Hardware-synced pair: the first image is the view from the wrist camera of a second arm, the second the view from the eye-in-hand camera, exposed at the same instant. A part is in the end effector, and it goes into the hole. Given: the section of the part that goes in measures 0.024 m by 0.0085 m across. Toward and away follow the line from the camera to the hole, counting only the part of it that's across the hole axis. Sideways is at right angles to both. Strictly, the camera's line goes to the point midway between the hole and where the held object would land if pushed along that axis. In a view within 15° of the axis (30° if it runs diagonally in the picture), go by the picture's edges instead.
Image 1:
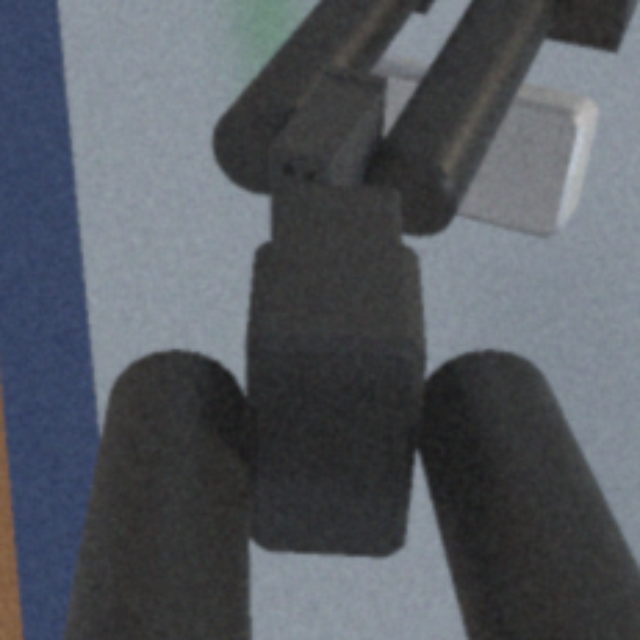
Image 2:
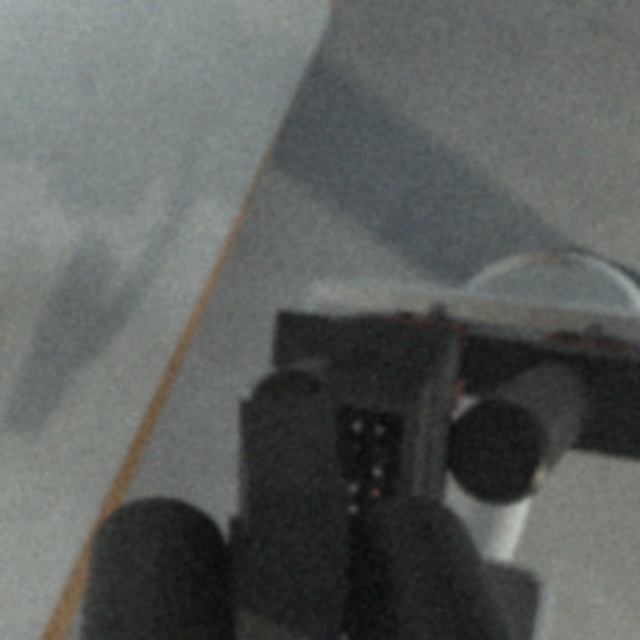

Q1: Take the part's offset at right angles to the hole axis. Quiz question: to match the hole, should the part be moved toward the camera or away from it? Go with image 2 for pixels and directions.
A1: Away from it

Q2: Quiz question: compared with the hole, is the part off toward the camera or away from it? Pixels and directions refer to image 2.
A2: Toward it

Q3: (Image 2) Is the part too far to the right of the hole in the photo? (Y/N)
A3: N

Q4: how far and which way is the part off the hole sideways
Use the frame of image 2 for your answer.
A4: 9 mm left

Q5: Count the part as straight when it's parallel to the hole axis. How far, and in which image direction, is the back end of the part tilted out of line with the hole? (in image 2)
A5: 20° to the right

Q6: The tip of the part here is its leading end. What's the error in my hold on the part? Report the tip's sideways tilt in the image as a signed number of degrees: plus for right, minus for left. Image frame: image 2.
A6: -20°

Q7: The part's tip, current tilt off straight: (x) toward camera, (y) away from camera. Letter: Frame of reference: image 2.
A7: y

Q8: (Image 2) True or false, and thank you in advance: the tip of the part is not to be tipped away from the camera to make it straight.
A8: True

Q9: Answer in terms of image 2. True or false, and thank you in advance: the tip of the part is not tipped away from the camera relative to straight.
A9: False
